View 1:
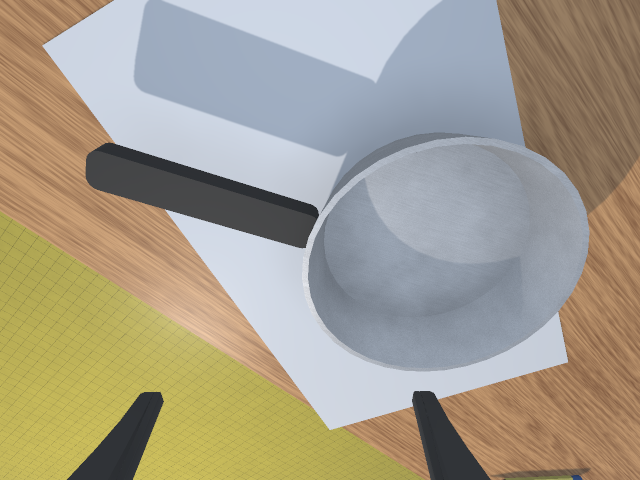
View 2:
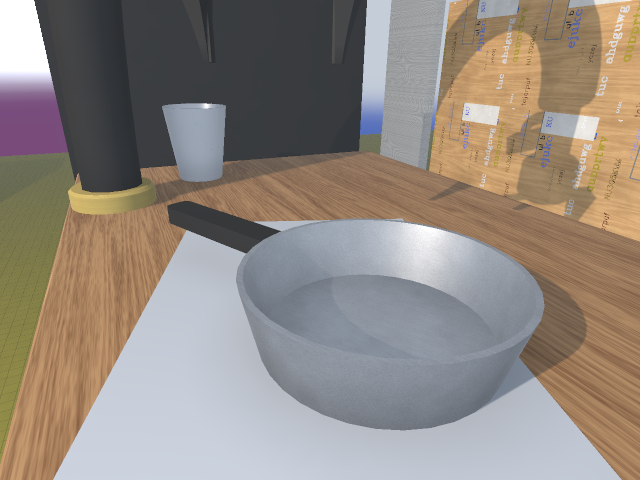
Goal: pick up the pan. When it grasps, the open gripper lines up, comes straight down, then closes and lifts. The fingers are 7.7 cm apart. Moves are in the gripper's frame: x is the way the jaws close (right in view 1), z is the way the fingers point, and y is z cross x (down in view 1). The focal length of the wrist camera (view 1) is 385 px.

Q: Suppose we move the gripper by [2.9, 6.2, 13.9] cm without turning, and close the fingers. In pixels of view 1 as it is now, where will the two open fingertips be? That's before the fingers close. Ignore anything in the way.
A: [291, 283] and [400, 283]

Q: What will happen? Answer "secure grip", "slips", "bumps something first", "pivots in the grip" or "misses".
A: pivots in the grip
